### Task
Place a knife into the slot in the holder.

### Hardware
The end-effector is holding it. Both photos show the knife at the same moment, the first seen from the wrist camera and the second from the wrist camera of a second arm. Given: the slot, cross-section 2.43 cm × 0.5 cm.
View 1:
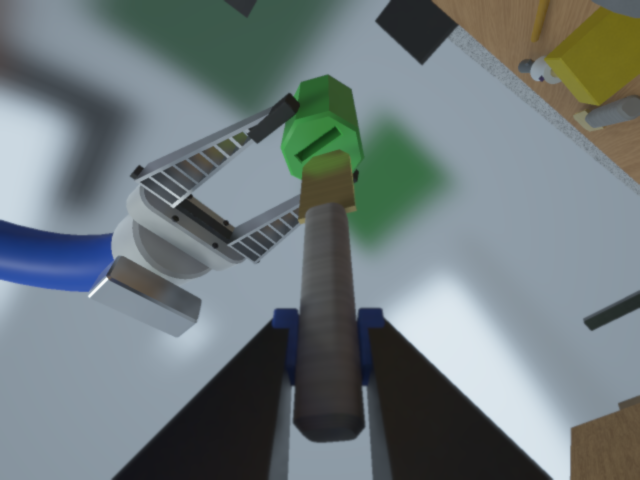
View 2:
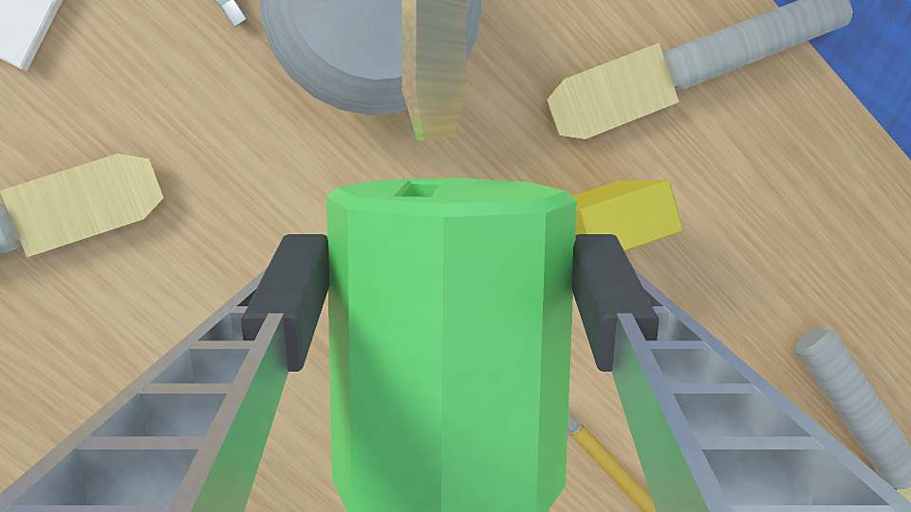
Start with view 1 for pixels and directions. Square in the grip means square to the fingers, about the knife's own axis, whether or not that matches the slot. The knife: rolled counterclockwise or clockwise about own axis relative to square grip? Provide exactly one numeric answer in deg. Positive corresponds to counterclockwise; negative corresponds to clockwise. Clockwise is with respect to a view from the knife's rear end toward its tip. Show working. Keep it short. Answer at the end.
Across its tip, its midline runs from (313, 157) to (339, 150)
Square in the fingers, that would run from (312, 154) to (340, 153)
So it's rolled about 17° counterclockwise
=> 17
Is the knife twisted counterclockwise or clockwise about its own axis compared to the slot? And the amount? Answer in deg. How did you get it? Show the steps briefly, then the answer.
Across its tip, its midline runs from (313, 157) to (339, 150)
Matched to the slot, that would run from (315, 161) to (337, 146)
So it's rolled about 20° clockwise
=> clockwise, 20°
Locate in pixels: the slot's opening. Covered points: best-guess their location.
(318, 145)
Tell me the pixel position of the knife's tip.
(326, 154)
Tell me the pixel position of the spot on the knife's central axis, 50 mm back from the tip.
(327, 225)
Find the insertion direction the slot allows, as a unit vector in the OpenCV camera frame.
[0.01, -0.69, 0.72]
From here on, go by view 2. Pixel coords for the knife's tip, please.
(435, 138)
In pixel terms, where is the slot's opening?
(420, 187)
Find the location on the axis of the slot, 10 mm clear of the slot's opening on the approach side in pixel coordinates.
(420, 128)
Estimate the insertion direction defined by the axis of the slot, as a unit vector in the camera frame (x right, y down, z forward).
[-0.01, 0.98, 0.19]
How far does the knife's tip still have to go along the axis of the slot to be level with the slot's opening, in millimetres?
8.2 mm
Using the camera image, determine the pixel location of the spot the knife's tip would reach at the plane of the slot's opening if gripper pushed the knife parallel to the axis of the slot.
(435, 186)
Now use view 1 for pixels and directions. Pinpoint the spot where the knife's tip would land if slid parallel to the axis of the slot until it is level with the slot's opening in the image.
(326, 145)
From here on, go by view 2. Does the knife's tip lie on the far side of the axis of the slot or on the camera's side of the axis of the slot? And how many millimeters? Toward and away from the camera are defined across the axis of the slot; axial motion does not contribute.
far side, 2.8 mm
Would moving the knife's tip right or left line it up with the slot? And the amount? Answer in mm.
left, 2.7 mm
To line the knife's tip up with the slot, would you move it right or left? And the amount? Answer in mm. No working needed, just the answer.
left, 2.7 mm
